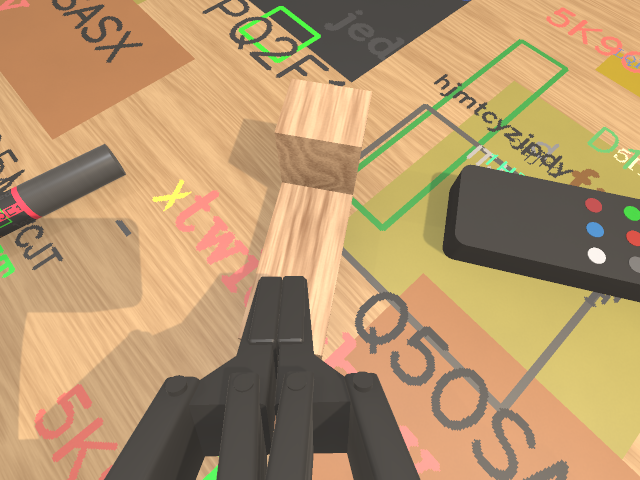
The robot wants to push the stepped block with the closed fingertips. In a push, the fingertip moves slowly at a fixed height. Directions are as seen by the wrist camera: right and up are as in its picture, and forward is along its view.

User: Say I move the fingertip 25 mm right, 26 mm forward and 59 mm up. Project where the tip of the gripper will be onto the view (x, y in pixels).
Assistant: [351, 149]

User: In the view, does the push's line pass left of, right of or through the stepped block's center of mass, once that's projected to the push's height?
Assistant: Right of it

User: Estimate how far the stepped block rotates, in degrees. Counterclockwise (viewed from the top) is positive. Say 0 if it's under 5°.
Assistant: 13

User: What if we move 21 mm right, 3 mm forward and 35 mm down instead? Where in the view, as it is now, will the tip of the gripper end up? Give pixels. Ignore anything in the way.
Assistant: [345, 402]

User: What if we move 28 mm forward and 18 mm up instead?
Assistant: [290, 249]

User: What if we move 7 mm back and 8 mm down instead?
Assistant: [282, 331]
